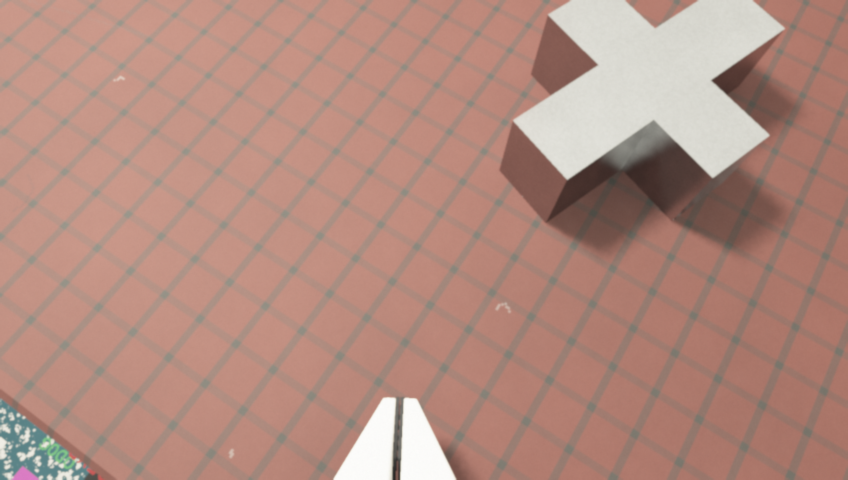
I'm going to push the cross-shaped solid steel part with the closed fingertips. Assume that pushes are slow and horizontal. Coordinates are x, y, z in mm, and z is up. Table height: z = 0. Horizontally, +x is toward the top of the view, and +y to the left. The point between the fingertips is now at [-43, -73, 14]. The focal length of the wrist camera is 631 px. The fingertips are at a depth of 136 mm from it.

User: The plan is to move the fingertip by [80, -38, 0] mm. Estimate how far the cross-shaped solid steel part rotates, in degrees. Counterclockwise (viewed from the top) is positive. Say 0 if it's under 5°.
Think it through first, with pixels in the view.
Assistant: The push goes from [400, 407] to [547, 98].
In the view, it goes mostly up.
The center of mass is at [637, 101].
The push's line passes left of the center of mass.
Pushing up, left of the center of mass, turns it clockwise.
Answer: -17
